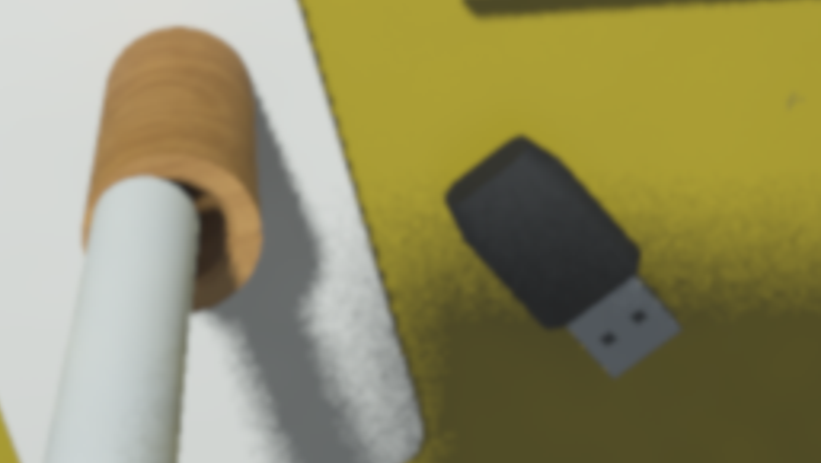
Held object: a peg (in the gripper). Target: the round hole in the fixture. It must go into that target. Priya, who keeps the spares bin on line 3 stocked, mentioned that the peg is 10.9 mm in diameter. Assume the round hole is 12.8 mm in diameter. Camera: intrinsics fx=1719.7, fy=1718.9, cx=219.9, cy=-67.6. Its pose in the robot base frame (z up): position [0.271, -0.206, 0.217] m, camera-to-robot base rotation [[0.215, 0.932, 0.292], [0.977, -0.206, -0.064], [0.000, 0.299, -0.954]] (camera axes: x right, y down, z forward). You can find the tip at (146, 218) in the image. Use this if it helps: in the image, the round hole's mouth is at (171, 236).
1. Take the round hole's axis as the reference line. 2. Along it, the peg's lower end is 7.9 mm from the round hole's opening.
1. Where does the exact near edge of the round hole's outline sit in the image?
(175, 183)
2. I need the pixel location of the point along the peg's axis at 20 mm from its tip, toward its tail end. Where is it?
(132, 318)
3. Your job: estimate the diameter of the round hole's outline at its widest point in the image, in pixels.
116
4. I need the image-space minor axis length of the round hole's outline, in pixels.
104
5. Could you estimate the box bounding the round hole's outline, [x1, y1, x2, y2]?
[113, 184, 228, 288]
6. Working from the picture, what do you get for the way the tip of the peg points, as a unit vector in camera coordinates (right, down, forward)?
[0.03, -0.31, 0.95]
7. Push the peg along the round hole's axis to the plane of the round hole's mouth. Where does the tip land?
(149, 185)
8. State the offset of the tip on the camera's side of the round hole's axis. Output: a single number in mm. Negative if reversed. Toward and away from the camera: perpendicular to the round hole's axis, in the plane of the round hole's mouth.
6
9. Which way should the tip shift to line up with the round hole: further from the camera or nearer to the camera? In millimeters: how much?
6 mm further
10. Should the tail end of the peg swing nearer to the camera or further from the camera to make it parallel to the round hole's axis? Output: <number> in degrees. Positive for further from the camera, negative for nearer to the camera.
-0.8
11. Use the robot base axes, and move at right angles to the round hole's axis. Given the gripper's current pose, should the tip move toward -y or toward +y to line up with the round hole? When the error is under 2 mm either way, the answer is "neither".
neither
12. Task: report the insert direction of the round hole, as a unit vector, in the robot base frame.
[0.00, 0.00, -1.00]
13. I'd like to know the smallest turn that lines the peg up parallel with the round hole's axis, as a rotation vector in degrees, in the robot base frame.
[-2, 0, 0]
